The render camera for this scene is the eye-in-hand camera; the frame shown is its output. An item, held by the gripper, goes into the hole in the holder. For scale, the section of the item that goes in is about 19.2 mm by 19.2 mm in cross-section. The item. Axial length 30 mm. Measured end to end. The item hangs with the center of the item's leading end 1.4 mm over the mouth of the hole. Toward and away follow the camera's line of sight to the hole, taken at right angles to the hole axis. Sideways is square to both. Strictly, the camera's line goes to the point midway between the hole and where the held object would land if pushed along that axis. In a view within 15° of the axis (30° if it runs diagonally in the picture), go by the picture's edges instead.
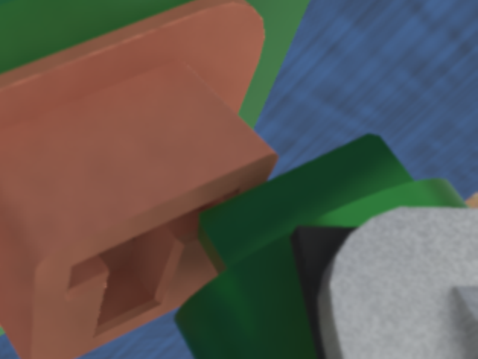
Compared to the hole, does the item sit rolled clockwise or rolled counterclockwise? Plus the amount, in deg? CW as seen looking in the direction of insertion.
counterclockwise, 18°

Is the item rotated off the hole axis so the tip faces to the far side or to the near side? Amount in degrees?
near side, 2°

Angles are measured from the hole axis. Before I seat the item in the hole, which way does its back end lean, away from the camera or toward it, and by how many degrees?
Away from the camera, by 2 degrees.

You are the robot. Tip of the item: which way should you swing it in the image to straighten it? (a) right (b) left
b
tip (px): (271, 209)
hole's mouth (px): (141, 279)
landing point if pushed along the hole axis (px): (263, 201)
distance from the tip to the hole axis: 16.7 mm
